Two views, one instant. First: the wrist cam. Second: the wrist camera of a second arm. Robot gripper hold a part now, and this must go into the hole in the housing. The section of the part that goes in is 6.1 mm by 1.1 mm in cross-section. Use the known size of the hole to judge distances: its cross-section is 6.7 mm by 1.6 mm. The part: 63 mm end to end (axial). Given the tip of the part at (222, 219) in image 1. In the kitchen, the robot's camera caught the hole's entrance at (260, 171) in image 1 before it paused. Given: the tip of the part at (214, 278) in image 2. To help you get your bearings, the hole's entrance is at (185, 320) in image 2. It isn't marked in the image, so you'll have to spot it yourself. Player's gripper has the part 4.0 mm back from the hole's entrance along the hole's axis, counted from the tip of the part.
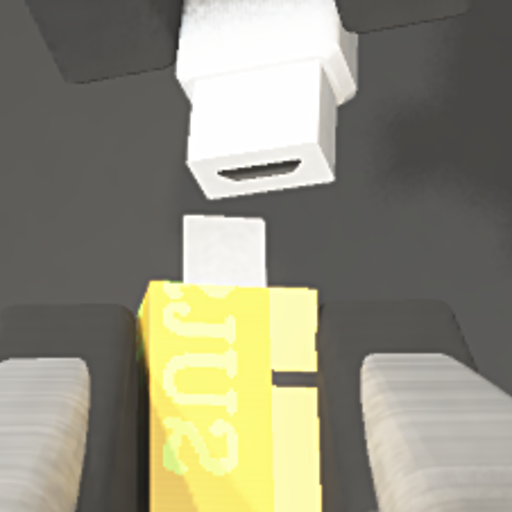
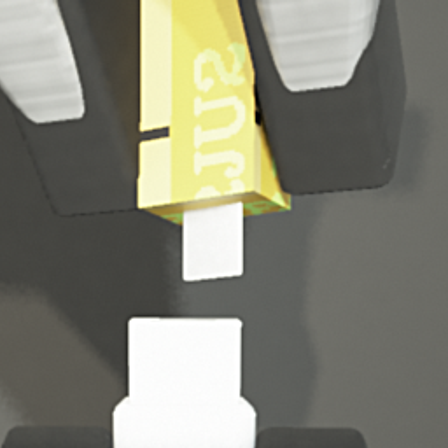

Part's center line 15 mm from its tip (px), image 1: (225, 414)
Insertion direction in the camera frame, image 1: [0.07, -0.86, 0.50]
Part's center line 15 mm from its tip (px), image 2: (215, 121)
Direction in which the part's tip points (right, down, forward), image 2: [-0.01, 1.00, -0.06]
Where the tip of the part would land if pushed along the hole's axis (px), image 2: (214, 320)
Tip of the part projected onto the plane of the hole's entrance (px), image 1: (226, 176)
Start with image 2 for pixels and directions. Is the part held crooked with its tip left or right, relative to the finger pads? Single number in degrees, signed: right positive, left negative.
0
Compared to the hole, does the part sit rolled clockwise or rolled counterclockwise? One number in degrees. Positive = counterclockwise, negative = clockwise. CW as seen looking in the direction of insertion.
-30
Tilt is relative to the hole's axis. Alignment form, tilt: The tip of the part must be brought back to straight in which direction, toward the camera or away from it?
The tip must be brought back 13° away from the camera.
